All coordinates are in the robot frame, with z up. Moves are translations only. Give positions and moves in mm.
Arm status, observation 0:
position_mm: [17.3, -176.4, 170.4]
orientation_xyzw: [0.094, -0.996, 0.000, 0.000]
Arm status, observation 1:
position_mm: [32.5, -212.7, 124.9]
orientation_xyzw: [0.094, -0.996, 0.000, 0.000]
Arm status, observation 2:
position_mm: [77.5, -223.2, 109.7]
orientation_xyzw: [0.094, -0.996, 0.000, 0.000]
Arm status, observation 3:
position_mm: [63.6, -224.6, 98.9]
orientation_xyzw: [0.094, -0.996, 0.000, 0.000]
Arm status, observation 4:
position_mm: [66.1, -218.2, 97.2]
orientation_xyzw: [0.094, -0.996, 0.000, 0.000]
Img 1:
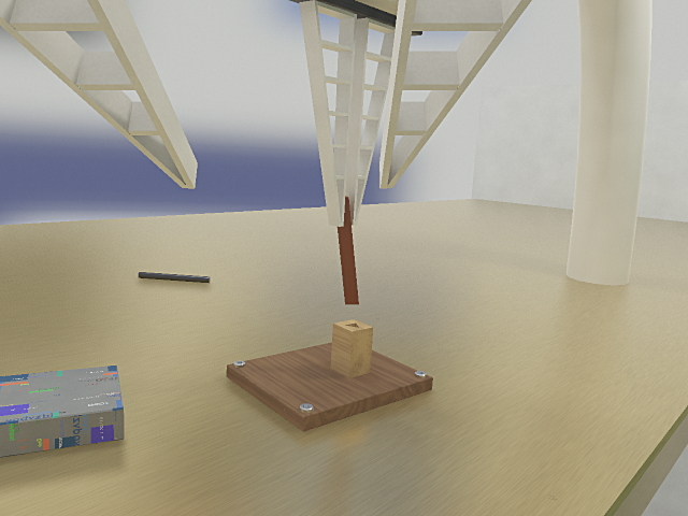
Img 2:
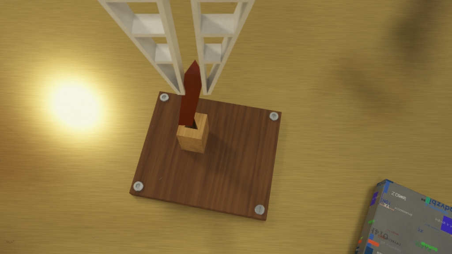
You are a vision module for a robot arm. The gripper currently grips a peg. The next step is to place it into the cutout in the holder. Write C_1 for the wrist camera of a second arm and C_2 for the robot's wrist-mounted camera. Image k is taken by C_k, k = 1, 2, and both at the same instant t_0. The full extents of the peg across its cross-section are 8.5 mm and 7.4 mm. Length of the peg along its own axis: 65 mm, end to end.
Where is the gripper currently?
[66.1, -218.2, 97.2]
